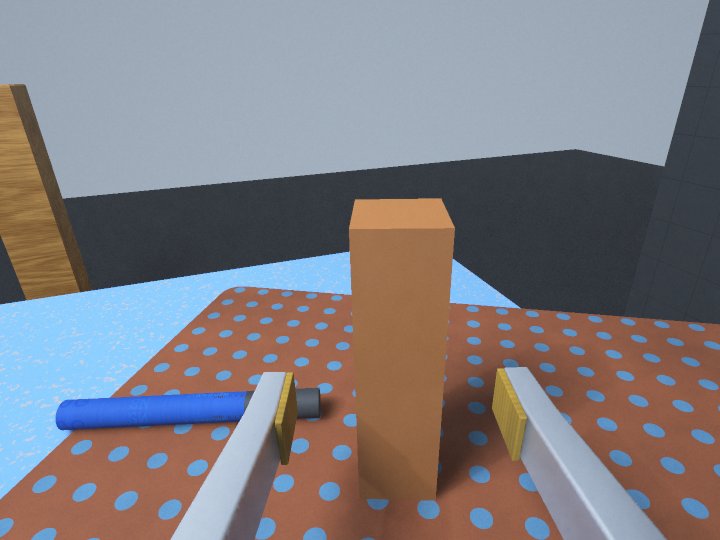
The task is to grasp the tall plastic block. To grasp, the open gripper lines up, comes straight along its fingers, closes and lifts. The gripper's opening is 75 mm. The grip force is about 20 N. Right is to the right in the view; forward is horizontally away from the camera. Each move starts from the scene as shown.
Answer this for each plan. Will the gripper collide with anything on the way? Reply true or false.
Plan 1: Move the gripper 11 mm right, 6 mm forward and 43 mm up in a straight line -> false
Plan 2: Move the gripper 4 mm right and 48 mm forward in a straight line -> false
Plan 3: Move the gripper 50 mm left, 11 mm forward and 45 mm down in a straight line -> true
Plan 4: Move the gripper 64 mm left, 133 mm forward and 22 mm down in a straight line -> true
